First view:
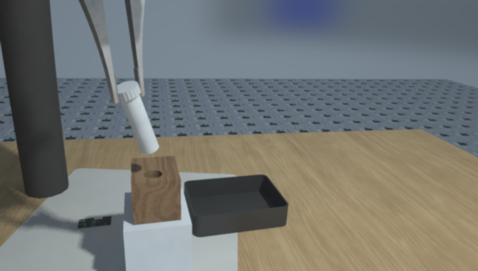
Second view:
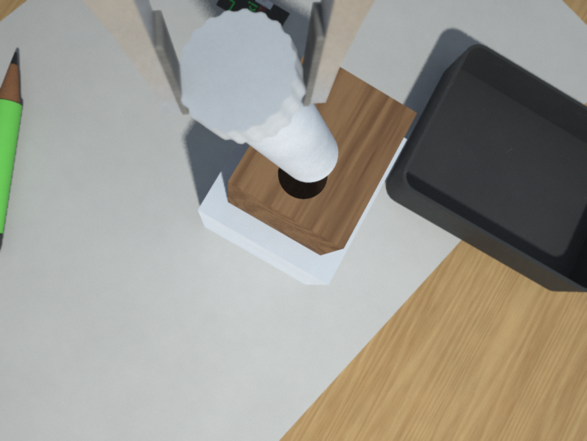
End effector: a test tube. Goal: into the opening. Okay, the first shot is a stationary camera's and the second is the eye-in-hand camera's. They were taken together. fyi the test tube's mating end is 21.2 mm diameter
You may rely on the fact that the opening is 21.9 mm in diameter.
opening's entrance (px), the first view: [153, 174]
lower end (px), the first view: [150, 149]
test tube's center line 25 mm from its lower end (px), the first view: [143, 132]
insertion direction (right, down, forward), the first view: [-0.05, 0.94, 0.35]
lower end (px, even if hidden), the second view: [310, 154]
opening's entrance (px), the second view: [302, 174]
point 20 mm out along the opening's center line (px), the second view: [310, 163]
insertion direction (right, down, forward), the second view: [-0.13, 0.12, 0.98]
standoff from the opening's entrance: 33.6 mm
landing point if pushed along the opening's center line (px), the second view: [297, 173]
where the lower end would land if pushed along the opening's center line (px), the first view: [151, 174]
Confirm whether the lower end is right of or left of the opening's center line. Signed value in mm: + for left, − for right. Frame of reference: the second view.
+2.2
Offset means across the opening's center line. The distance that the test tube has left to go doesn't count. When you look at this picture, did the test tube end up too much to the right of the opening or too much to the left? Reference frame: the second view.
left
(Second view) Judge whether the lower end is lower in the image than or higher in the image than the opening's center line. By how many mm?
0.3 mm higher
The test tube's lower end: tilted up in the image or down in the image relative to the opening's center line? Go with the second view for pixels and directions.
up
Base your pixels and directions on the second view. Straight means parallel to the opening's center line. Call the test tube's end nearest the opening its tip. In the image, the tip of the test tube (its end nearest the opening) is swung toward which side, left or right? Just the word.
right
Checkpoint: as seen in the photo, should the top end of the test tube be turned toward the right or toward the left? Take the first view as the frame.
right
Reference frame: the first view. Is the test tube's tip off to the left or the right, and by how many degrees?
The right, 15.7°
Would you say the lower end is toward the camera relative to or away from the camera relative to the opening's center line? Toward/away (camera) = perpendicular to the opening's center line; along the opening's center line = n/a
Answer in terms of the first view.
toward
